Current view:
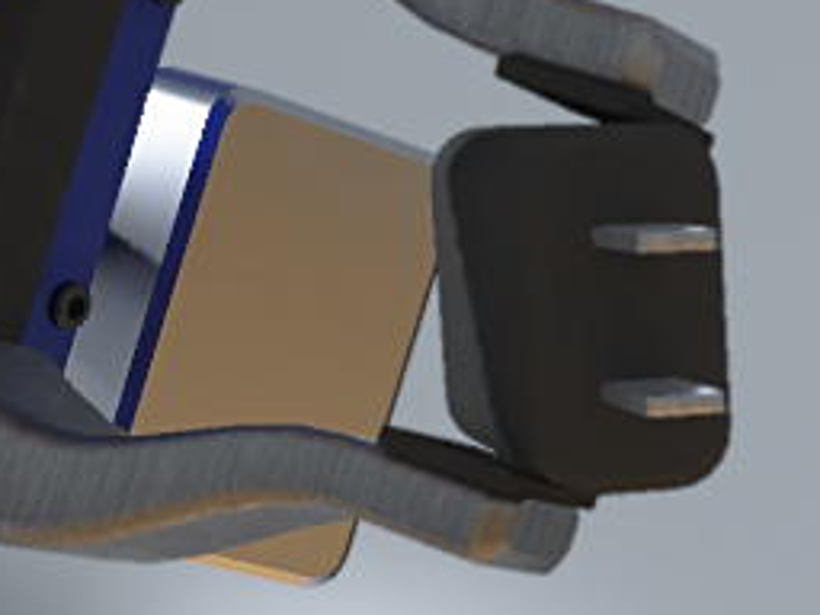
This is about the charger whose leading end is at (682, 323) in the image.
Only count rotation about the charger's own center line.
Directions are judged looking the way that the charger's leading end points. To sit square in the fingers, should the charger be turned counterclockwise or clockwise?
counterclockwise
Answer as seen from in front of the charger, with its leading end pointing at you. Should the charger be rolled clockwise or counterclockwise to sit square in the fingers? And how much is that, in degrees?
clockwise, 21°
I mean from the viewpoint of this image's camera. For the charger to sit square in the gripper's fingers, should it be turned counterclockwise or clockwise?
clockwise
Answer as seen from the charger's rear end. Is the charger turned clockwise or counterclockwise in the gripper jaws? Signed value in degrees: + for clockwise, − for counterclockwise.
21
